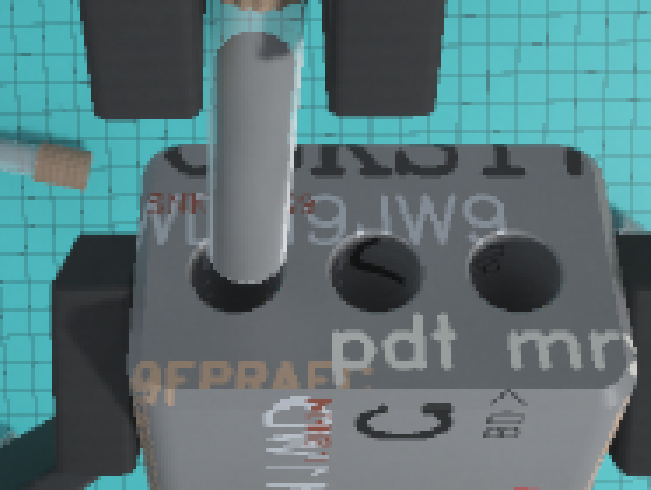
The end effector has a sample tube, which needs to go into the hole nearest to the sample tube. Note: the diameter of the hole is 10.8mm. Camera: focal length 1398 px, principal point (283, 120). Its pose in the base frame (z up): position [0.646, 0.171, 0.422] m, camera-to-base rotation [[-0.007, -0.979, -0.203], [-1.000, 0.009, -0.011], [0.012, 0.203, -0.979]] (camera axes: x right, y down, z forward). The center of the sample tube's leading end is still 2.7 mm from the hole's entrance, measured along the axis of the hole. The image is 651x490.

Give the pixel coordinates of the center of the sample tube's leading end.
(246, 253)

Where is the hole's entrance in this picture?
(236, 270)

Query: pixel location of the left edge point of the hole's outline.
(190, 272)

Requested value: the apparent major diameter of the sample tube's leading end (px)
70

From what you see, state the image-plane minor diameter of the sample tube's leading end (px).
59

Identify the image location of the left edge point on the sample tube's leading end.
(211, 254)

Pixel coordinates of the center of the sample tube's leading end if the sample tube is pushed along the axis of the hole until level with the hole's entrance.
(247, 266)

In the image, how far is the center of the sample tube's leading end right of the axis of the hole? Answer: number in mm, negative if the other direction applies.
1.3

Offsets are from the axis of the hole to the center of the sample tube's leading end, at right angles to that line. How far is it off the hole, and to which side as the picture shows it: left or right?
1.3 mm to the right

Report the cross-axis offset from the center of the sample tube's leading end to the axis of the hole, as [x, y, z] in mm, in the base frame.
[-0.3, 1.3, 0.4]

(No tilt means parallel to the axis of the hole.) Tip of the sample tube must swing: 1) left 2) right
2

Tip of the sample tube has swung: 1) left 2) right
1

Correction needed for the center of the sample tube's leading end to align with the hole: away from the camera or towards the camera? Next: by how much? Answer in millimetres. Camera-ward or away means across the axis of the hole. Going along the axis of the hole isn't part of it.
0.5 mm towards

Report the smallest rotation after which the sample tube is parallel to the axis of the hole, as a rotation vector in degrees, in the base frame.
[-2, 0, 2]

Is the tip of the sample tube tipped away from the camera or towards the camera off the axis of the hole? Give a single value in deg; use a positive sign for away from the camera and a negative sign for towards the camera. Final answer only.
0

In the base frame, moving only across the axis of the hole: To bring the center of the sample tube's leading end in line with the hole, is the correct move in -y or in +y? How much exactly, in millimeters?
1.3 mm +y
